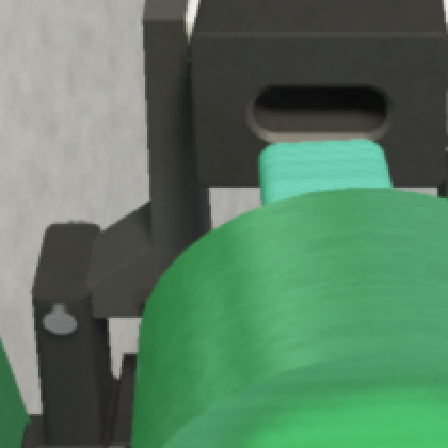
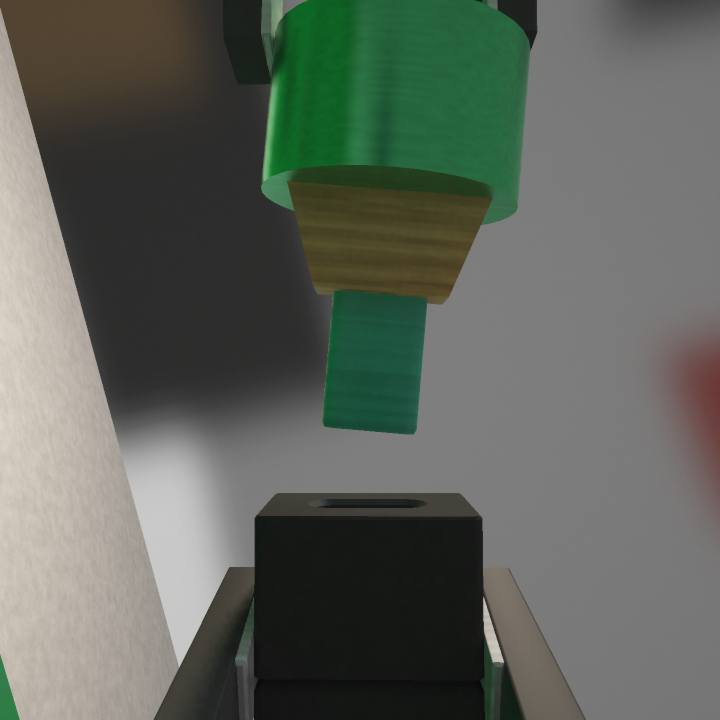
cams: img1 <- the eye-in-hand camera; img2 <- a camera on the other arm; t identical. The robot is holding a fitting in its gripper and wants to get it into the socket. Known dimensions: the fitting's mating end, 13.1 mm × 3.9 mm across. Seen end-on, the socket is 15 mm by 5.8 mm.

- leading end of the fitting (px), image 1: x=320, y=157
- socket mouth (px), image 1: x=320, y=113
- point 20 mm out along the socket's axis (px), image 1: x=317, y=206
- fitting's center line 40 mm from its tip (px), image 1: x=361, y=404
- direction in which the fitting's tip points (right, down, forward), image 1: [-0.09, -0.41, 0.91]
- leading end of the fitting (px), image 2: x=368, y=430
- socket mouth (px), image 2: x=367, y=503
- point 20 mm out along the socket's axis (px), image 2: x=367, y=357
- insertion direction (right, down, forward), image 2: [0.00, 1.00, -0.04]
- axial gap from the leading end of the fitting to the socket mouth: 10.0 mm
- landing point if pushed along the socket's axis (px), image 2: x=369, y=503
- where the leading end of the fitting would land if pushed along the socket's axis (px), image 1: x=321, y=113
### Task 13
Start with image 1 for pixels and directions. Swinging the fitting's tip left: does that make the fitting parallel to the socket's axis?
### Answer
no
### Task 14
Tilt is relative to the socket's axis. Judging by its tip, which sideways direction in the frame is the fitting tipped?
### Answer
Left
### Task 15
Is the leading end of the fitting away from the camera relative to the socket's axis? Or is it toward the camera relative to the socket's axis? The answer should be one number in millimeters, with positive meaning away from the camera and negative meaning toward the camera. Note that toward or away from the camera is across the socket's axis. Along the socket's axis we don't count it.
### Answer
0.0
